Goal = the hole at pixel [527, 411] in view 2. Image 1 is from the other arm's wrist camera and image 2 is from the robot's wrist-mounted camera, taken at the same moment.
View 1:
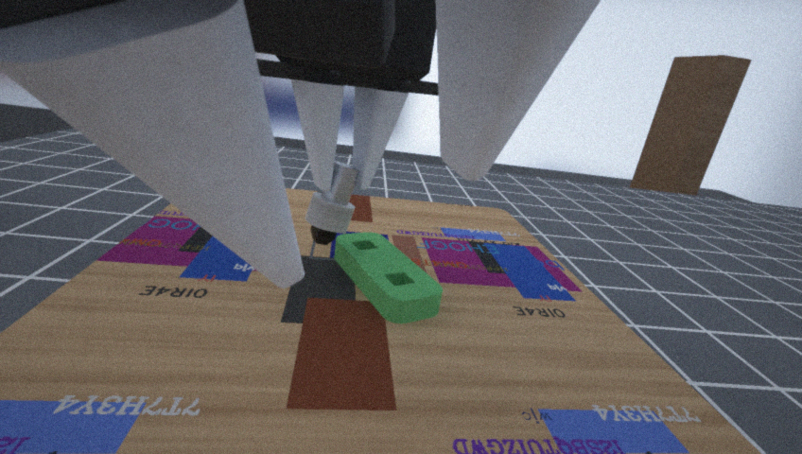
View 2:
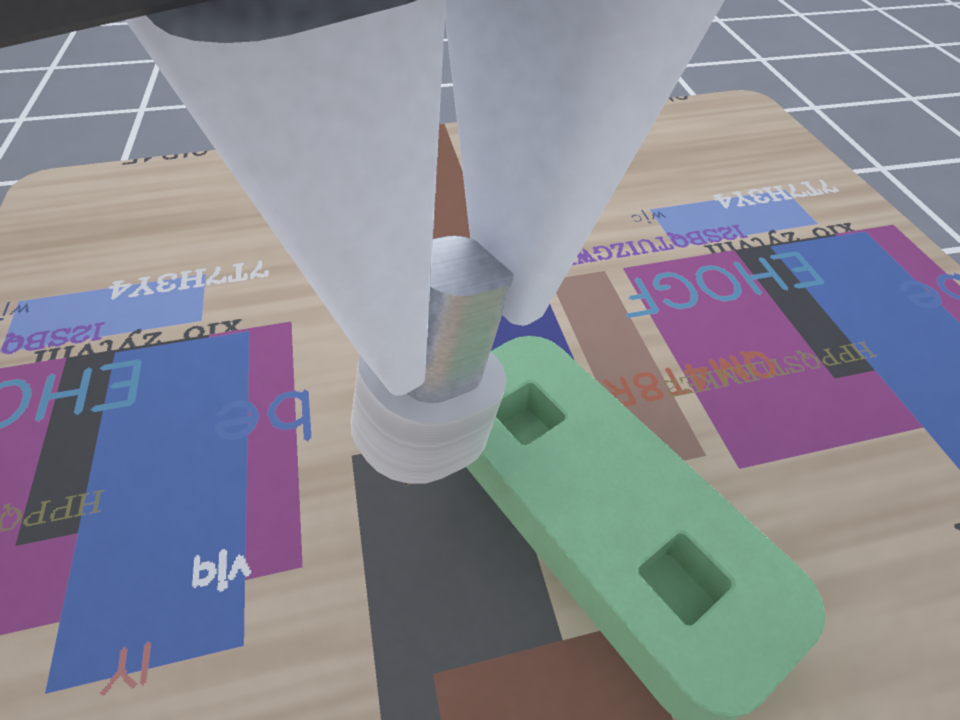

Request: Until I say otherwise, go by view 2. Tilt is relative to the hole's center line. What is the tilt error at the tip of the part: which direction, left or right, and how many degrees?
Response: Left, 12°
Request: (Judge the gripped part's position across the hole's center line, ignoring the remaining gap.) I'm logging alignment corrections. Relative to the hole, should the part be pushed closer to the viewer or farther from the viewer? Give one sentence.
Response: It should be pushed farther from the viewer.
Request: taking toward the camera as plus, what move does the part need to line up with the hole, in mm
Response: -14 mm
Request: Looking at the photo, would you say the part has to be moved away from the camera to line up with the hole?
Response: Yes
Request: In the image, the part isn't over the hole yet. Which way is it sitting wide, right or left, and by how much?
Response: Left, 22 mm
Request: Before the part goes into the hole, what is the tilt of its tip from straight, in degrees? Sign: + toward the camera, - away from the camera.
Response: +10°
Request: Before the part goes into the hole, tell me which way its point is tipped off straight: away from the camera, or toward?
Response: Toward
